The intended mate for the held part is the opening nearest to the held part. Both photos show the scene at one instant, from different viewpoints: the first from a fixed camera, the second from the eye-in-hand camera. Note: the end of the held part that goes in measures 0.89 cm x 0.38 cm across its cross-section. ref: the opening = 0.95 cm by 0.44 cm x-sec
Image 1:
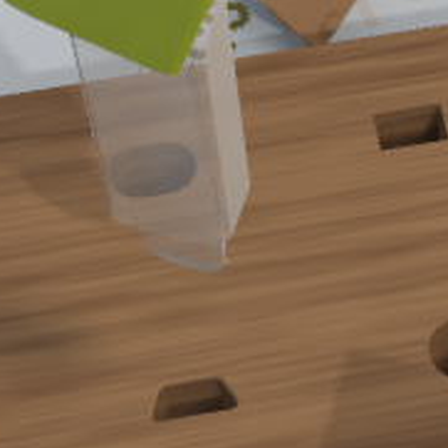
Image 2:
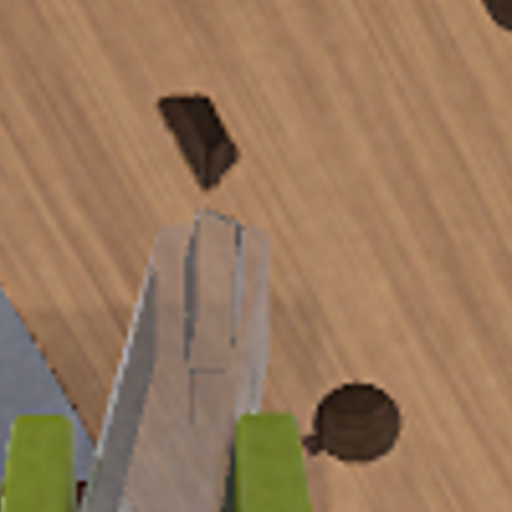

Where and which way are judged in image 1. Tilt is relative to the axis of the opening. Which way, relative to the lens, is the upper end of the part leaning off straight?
Toward the lens

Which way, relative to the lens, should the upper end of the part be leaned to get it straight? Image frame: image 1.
Away from the lens

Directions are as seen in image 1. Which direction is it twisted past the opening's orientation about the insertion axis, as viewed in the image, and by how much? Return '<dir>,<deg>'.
clockwise,28

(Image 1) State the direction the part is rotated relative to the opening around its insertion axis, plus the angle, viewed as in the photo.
clockwise, 28°

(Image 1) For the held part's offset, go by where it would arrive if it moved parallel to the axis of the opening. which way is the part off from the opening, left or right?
right

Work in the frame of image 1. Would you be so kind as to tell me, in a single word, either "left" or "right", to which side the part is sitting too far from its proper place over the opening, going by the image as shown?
right

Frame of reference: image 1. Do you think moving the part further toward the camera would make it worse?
No

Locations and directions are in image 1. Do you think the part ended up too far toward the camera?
No

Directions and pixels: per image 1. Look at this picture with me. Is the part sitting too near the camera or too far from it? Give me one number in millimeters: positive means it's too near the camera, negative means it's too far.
-1.4 mm
